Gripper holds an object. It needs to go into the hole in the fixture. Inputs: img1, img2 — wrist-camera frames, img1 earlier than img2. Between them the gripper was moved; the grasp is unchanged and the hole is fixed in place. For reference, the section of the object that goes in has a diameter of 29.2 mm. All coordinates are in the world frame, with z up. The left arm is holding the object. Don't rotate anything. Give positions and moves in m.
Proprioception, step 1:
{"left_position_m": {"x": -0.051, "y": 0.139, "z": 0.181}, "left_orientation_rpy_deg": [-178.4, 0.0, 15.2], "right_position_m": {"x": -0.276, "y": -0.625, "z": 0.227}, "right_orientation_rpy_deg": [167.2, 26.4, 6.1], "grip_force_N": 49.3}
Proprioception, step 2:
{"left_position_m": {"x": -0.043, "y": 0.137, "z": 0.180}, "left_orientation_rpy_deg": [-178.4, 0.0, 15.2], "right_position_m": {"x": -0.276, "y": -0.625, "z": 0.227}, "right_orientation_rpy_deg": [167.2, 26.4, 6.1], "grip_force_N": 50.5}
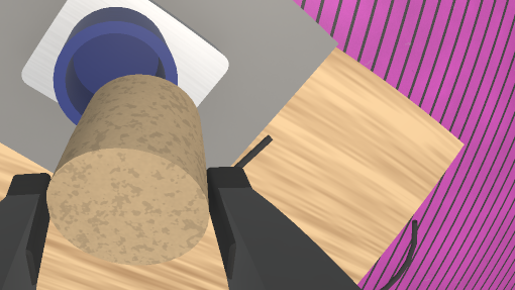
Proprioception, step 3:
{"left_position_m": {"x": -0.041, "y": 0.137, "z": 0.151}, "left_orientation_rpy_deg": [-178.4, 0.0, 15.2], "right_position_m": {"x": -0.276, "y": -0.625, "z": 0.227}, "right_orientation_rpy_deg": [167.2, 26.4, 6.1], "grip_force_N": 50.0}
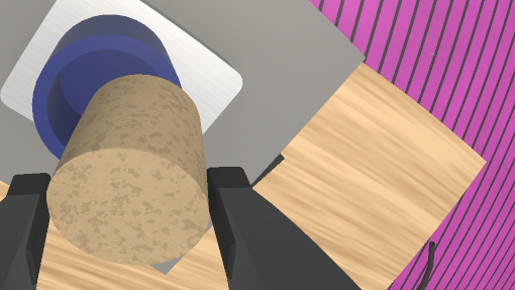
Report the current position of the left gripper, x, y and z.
{"x": -0.041, "y": 0.137, "z": 0.151}
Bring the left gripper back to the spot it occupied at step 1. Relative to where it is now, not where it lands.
{"x": -0.010, "y": 0.002, "z": 0.030}
